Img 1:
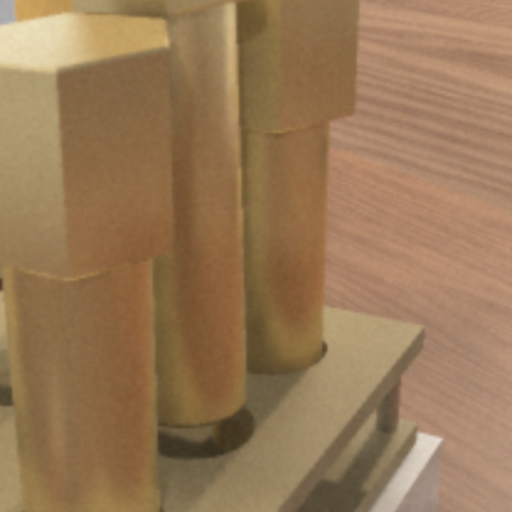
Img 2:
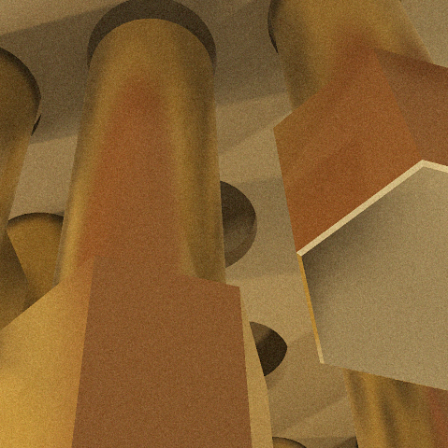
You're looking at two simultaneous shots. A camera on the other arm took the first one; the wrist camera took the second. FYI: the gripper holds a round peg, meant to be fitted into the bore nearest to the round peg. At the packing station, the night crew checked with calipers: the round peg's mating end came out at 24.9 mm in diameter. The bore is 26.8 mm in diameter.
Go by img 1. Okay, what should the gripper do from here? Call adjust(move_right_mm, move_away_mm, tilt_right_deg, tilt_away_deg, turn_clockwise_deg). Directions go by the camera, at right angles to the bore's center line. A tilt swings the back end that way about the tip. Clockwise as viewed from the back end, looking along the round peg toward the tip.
adjust(0.5, -0.4, 2, -2, 0)
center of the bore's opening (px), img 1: [188, 423]
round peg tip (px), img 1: [185, 402]
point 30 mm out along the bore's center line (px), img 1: [185, 292]
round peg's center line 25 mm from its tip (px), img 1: [179, 291]
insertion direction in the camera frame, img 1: [0.09, 0.91, 0.41]
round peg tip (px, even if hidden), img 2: [151, 72]
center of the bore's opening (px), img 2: [151, 60]
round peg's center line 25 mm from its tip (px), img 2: [148, 135]
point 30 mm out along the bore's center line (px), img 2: [148, 128]
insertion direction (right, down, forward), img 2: [-0.01, -0.58, 0.82]
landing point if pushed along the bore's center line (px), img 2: [152, 62]
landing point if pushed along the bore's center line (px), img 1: [185, 422]
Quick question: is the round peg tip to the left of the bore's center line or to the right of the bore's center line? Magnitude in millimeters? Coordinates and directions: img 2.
0.1 mm right
